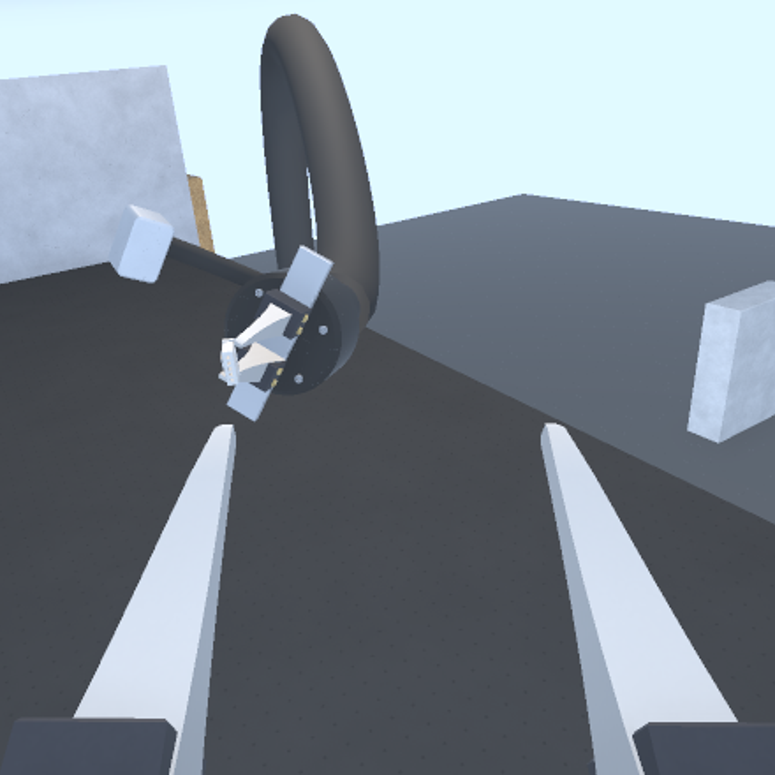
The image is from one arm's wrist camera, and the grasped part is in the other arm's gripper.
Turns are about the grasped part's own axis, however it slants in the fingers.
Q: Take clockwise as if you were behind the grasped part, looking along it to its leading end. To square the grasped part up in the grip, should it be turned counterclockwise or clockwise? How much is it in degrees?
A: 31.6 deg counterclockwise
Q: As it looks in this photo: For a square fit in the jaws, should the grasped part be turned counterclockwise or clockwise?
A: clockwise
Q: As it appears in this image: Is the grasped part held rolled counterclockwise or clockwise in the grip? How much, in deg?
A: 31.6 deg counterclockwise
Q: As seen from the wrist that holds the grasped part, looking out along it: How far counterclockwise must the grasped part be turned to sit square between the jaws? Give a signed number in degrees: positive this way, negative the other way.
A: 31.6
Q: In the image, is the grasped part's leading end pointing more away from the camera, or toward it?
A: toward
